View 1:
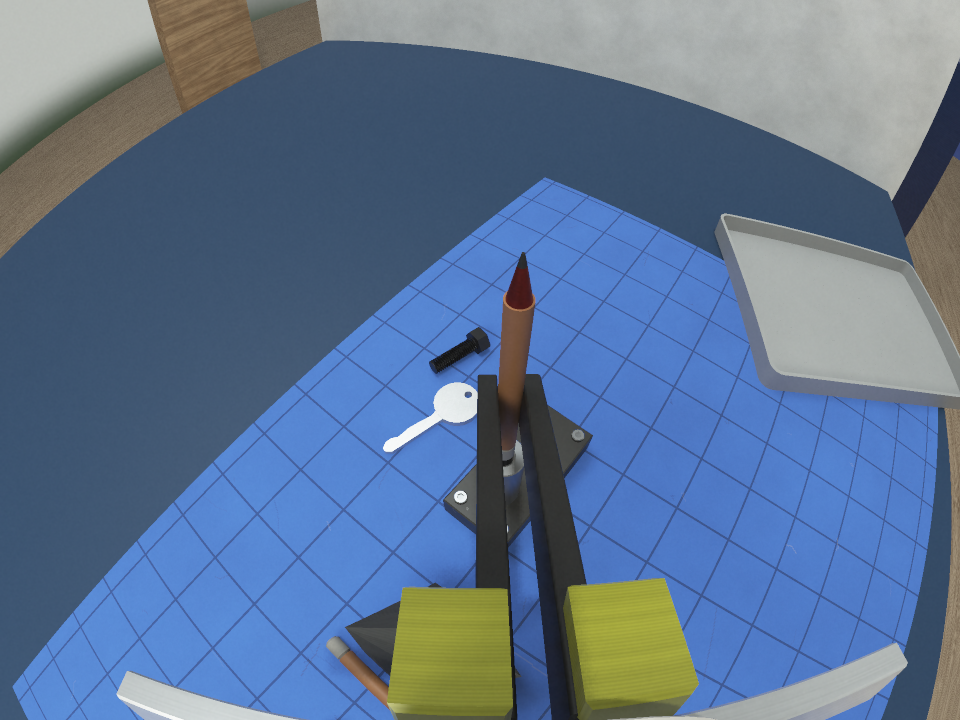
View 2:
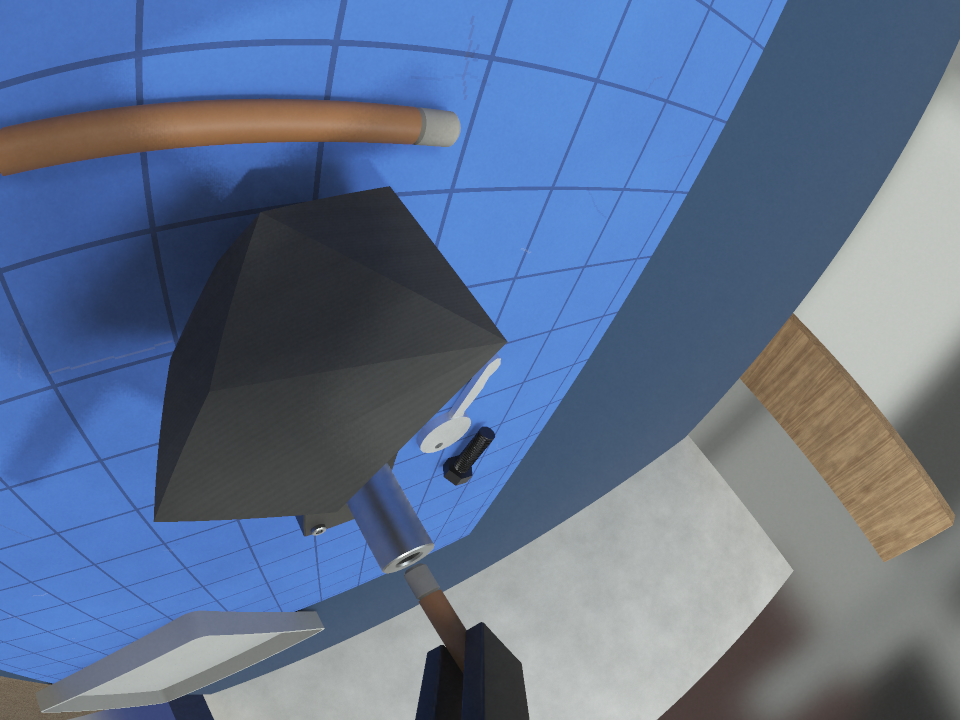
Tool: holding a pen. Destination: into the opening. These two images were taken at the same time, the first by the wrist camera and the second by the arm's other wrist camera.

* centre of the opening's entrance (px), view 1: [503, 455]
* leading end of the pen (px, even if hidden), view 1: [504, 452]
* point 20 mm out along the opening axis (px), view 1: [506, 430]
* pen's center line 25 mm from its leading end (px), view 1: [507, 419]
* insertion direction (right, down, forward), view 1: [0.00, 0.59, 0.81]
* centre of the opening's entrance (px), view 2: [409, 559]
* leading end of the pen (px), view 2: [413, 567]
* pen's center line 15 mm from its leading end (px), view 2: [440, 613]
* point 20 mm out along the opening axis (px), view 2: [445, 620]
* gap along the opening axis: 3 mm
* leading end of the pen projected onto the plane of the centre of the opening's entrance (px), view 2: [408, 560]
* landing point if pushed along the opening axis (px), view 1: [503, 455]
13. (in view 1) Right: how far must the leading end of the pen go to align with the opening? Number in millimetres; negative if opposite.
0
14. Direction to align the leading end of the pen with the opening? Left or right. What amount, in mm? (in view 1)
0 mm
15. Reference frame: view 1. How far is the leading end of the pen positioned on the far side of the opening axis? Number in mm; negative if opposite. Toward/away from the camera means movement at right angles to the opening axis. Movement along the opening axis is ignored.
0
